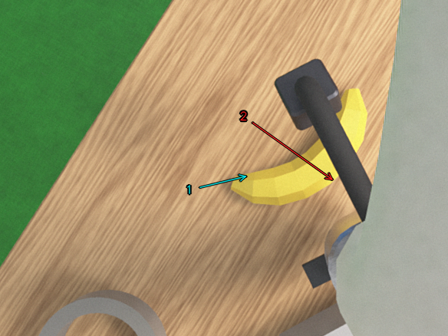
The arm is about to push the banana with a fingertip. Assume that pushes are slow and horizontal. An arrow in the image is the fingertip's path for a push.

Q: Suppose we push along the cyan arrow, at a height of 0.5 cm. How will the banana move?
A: It slides along with almost no turn.
